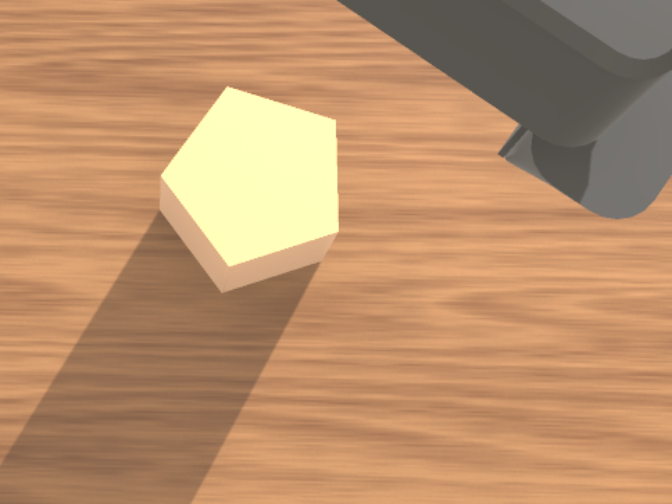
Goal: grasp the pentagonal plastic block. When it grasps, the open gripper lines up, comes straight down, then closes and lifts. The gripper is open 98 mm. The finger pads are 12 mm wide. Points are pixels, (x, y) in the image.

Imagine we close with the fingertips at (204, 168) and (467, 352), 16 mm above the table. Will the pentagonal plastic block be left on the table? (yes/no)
yes
